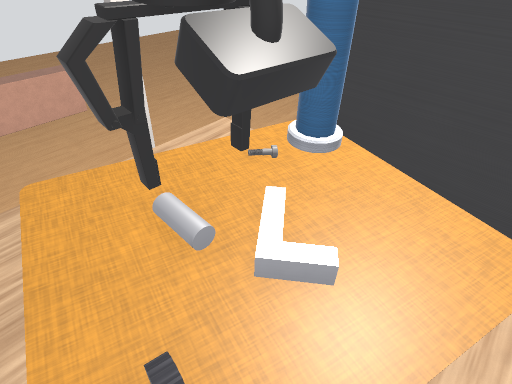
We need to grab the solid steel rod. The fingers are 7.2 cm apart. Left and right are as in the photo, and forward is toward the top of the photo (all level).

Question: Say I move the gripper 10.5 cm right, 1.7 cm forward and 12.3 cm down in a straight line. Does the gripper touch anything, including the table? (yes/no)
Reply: yes
